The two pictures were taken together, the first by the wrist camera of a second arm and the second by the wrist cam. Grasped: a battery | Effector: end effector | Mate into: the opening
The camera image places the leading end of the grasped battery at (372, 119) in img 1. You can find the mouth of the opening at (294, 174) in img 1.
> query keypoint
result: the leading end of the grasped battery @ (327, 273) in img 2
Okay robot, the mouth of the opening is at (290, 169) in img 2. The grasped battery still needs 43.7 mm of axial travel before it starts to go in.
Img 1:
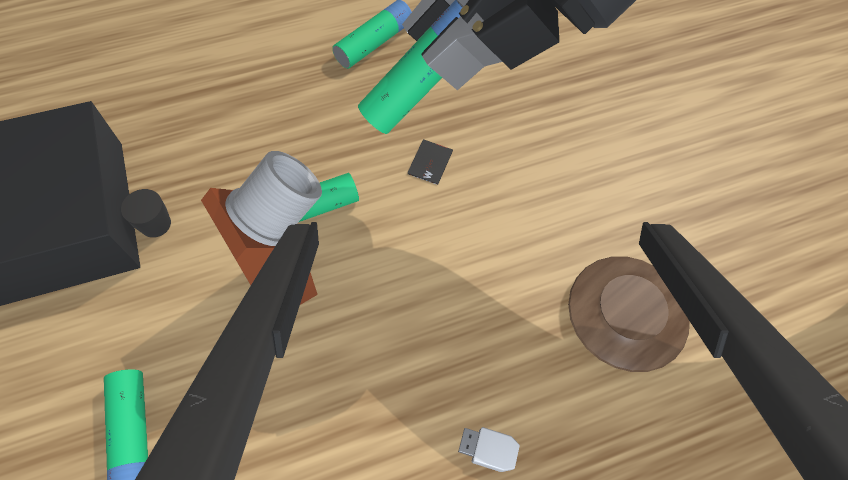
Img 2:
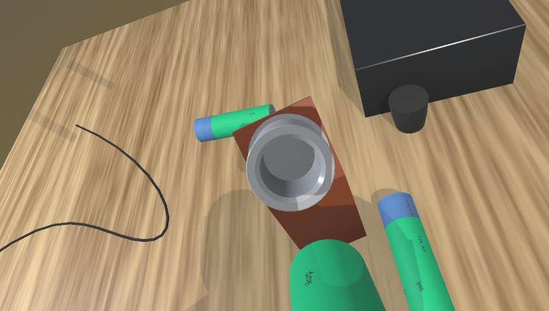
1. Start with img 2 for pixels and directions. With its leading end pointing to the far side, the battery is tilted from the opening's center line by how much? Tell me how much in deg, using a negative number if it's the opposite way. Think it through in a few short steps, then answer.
If it were straight, the battery would be seen about 29° from end-on
It's seen about 32° from end-on
Its back end leans 32 - 29 = 3° to the far side, so its leading end points to the near side
Answer: -3

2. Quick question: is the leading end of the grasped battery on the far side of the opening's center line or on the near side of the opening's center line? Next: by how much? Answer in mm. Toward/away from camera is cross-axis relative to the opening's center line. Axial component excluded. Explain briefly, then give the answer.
Img 2: leading end at (327, 273), opening at (290, 169)
Img 1: leading end at (372, 119), opening at (294, 174)
Let g be the gap along the axis, d the offset away from img 2's camera, and s the offset to the right in img 2
s ≈ 5.6 mm
In img 2 it looks 29.3 mm out along the axis: 0.21 g + 0.97 d - 0.09 s = 29.3
In img 1 it looks 47.1 mm out along the axis: 0.9 g + 0.29 d + 0.33 s = 47.1
Solving: g = 43.4 mm, d = 21.3 mm
Answer: 21.3 mm to the far side

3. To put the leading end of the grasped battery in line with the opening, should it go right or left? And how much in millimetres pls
5.6 mm left

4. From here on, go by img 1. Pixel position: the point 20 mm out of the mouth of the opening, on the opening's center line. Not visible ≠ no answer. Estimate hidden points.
(318, 146)

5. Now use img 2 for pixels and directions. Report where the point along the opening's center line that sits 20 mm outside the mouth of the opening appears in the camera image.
(291, 182)

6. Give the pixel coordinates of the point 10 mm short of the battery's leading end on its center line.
(332, 296)

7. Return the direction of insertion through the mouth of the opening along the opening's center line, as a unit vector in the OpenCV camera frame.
[0.02, -0.18, 0.98]

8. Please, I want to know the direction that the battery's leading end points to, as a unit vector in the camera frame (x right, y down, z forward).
[0.01, -0.24, 0.97]

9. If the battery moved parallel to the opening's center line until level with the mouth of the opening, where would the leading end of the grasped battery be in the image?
(314, 218)

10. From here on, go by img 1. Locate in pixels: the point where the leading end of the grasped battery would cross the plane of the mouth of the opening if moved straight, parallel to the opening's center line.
(322, 178)

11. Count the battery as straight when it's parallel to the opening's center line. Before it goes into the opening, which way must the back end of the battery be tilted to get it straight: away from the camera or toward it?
The back end must be tilted 2° toward the camera.

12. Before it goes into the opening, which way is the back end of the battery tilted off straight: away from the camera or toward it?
The back end is tilted 2° away from the camera.
